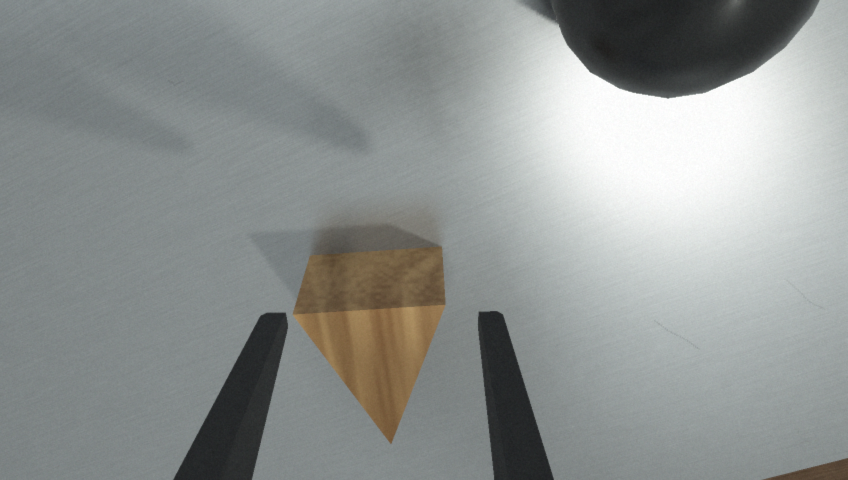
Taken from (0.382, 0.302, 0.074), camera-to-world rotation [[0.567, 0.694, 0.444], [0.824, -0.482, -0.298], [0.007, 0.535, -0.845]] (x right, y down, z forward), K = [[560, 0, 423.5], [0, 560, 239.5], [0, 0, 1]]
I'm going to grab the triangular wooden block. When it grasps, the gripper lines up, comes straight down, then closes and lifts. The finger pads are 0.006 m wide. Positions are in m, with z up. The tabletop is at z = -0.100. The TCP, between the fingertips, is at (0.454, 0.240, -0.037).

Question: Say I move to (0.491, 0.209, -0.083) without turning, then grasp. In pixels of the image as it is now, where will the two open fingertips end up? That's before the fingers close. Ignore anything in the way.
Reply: (315, 335) and (447, 335)

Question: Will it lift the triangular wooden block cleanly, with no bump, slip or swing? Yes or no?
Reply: Yes
